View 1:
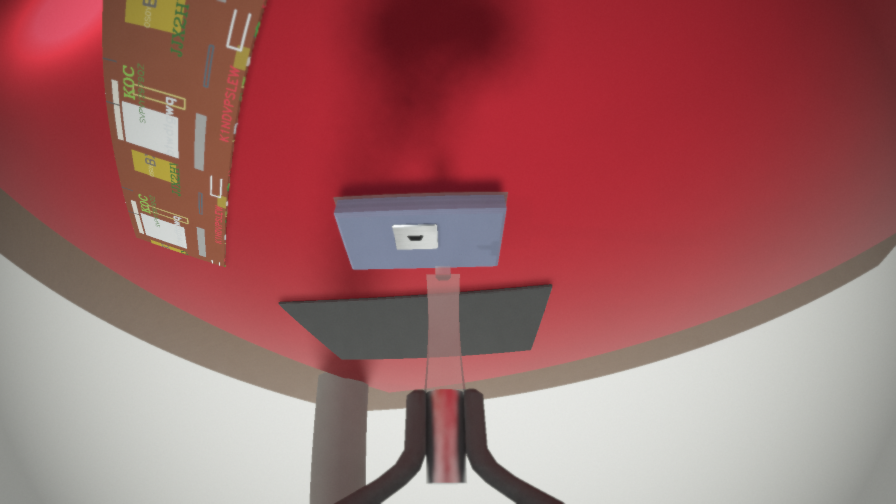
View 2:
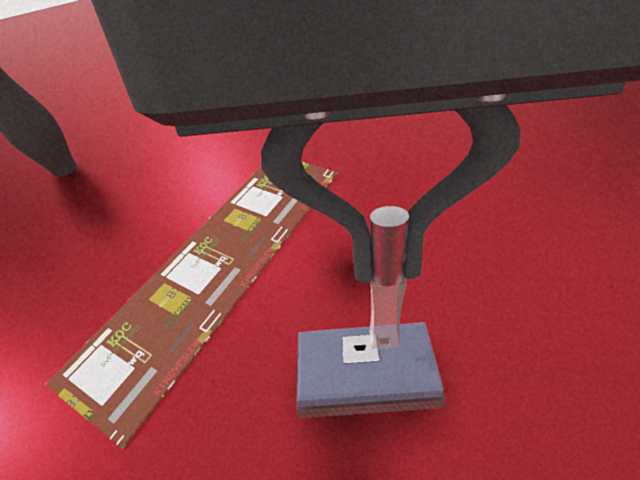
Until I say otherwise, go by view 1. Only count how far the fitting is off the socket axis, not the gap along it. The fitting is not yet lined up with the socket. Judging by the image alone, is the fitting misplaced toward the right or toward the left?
Toward the right

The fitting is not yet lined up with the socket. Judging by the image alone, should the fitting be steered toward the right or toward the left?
Toward the left

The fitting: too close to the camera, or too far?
Too far

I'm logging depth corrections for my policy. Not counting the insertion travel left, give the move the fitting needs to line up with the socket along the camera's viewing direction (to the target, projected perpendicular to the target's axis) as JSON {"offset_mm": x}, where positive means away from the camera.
{"offset_mm": -4.9}
